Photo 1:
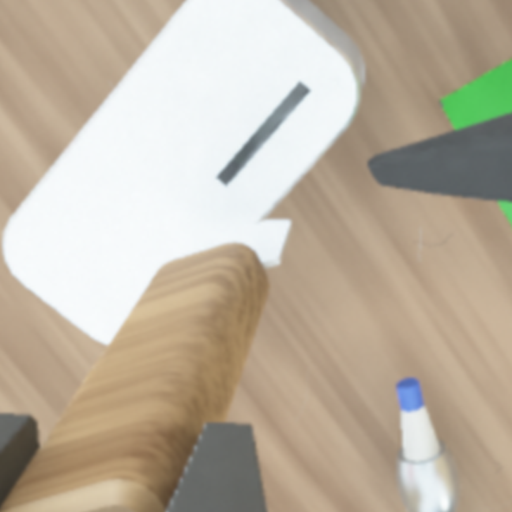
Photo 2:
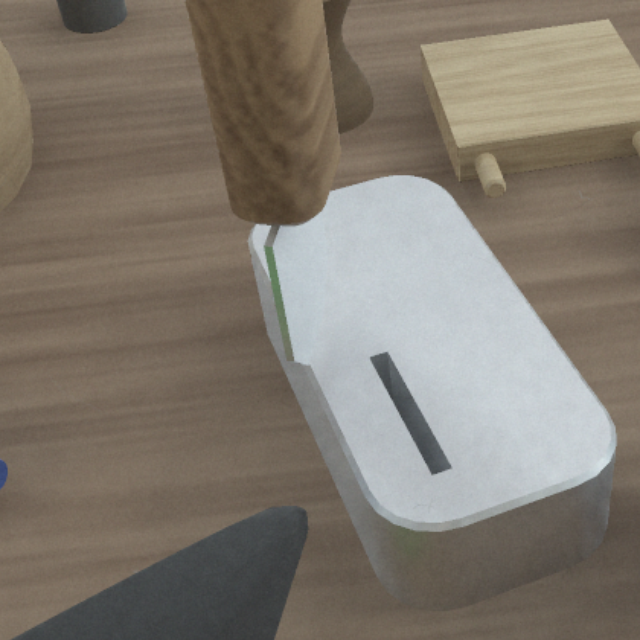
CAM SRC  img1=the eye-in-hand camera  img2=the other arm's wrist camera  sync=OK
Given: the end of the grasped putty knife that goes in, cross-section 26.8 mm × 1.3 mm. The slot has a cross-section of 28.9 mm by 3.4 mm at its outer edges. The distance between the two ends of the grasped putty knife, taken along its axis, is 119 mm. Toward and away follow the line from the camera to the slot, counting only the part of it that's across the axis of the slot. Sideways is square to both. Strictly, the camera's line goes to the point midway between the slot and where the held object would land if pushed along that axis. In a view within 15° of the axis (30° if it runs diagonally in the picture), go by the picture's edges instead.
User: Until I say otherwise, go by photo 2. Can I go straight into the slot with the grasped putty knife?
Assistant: Not yet. Turn the grasped putty knife 29.8° counterclockwise, as seen from its tail end. Shift the grasped putty knife 14.0 mm right and 16.5 mm towards the camera. Then slide it straight in.

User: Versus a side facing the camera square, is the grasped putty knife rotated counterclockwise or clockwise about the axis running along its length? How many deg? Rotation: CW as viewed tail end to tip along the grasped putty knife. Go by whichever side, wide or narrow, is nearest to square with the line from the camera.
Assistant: 18.5° clockwise

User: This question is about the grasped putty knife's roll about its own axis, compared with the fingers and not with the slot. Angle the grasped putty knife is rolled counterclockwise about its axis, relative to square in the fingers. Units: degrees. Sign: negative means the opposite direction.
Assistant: +20.2
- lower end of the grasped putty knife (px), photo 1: (237, 231)
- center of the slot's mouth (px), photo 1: (262, 134)
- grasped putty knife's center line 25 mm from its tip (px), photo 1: (218, 269)
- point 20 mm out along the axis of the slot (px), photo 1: (248, 158)
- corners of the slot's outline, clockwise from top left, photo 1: (299, 79), (312, 90), (226, 187), (214, 177)
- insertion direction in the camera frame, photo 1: [0.03, -0.35, 0.94]
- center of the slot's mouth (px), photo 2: (408, 409)
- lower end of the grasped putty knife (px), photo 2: (314, 338)
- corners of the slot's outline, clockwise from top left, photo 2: (368, 357), (387, 351), (452, 468), (432, 475)
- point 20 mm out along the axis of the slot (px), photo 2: (400, 319)
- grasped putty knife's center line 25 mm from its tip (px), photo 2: (294, 222)
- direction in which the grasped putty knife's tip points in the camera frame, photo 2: [0.04, 0.67, 0.74]
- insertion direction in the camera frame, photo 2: [0.05, 0.69, 0.73]
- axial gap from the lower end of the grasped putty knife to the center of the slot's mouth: 3.3 mm
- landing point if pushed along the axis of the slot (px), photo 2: (316, 352)
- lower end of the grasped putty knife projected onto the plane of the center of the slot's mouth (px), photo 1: (240, 226)

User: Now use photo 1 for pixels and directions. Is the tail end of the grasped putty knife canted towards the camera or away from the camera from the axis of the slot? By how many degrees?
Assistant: 1.0° towards

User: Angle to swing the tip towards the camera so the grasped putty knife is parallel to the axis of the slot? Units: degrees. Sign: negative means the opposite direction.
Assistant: +1.0

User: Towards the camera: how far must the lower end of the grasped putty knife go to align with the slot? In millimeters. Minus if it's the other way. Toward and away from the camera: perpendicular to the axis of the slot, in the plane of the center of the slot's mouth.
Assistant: +21.0
